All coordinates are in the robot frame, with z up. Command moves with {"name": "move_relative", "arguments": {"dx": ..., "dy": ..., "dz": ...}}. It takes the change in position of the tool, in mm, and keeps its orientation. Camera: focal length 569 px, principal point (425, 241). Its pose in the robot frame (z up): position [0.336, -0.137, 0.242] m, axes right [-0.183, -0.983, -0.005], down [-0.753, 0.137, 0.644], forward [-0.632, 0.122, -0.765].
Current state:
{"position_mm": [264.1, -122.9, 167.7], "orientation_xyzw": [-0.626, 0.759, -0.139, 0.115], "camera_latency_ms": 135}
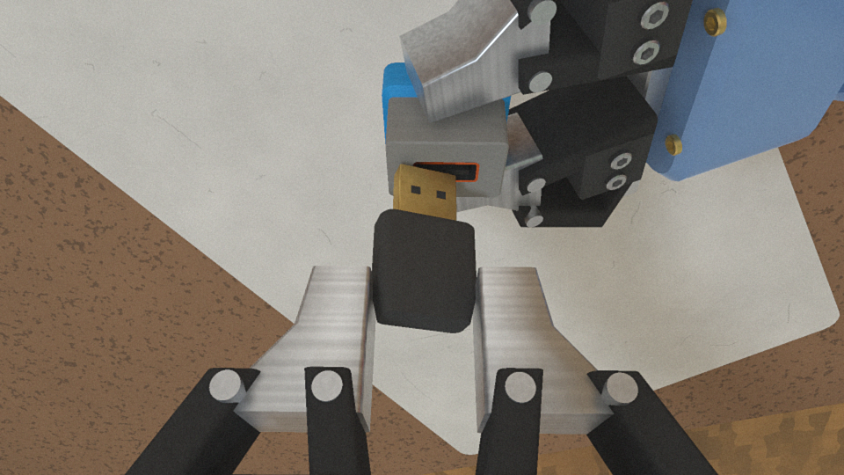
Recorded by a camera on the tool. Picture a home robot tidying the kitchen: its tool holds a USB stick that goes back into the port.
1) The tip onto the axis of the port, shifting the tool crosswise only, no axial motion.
{"name": "move_relative", "arguments": {"dx": -0.5, "dy": -4.2, "dz": 0.1}}
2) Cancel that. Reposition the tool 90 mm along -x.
{"name": "move_relative", "arguments": {"dx": -90.0, "dy": 0.0, "dz": 0.0}}
